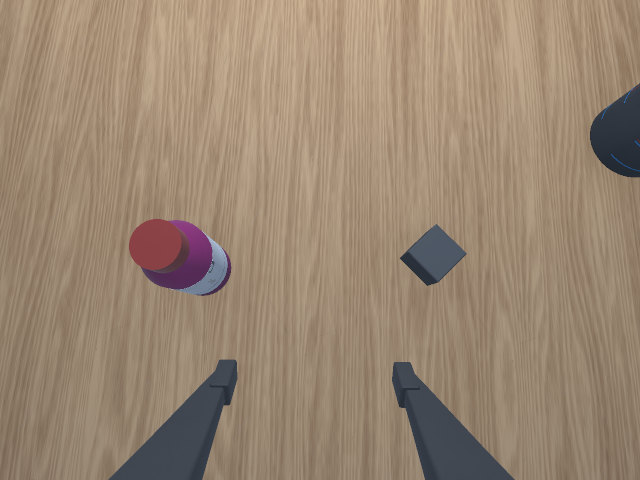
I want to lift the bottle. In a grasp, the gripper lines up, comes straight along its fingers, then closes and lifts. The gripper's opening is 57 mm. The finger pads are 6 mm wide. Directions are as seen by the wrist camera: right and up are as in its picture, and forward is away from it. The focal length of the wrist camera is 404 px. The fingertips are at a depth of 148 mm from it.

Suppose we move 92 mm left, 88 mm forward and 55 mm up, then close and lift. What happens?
It's held firmly, and lifts cleanly.

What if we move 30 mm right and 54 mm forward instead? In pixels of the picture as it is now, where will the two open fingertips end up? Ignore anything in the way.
(318, 334) and (432, 336)

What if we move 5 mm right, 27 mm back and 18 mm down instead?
(236, 459) and (426, 461)

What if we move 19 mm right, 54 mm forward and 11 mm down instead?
(297, 356) and (411, 358)

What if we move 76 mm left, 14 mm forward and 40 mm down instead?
(55, 457) and (198, 458)
